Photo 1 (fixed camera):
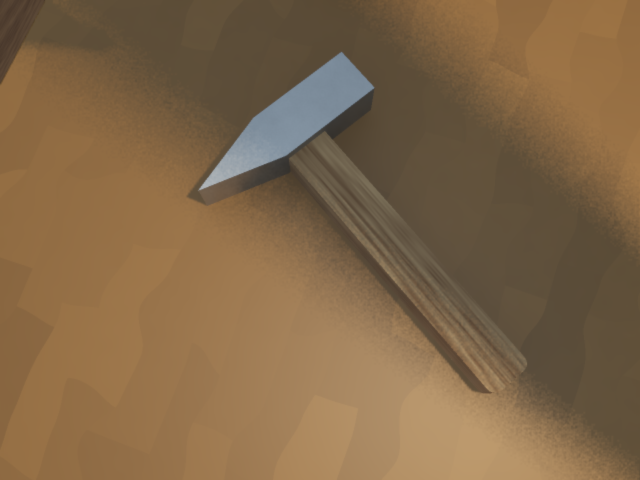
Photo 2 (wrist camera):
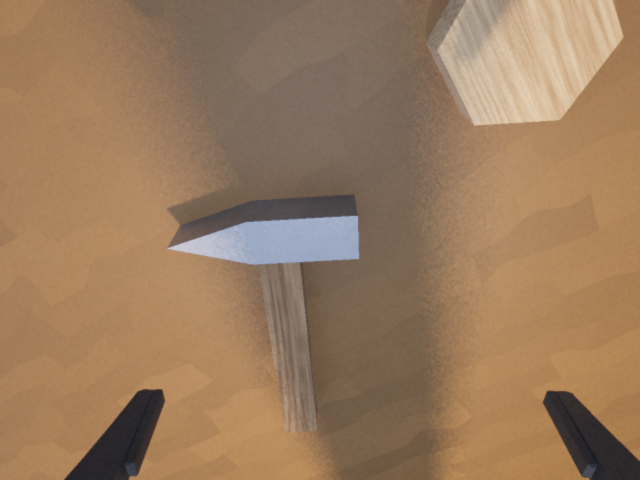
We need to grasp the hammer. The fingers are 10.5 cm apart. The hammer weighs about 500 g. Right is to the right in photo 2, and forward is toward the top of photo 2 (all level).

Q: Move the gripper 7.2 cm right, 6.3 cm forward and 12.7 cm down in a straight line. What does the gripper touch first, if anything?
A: Nothing
